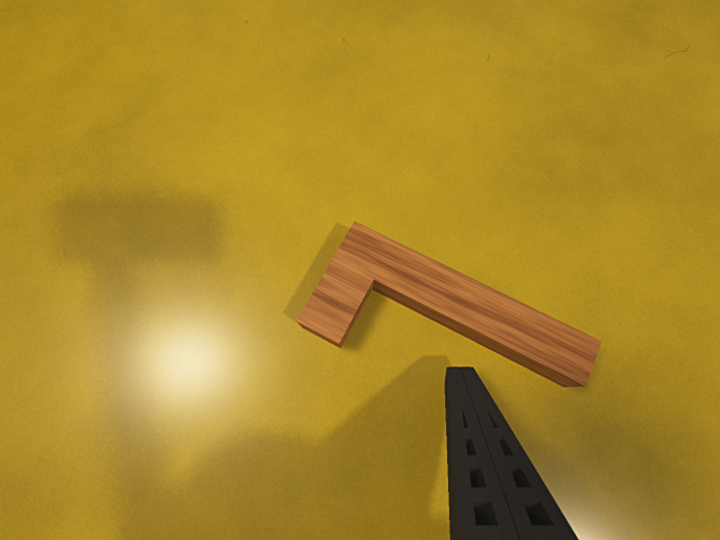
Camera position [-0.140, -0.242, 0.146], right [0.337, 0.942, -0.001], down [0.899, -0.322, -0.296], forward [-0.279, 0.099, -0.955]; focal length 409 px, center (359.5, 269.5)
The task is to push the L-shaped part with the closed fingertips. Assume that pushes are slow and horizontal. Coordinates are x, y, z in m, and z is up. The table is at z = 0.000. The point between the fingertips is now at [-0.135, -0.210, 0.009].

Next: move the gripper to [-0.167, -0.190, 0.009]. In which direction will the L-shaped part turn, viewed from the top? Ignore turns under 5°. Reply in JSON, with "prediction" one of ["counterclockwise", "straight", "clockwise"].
{"prediction": "counterclockwise"}
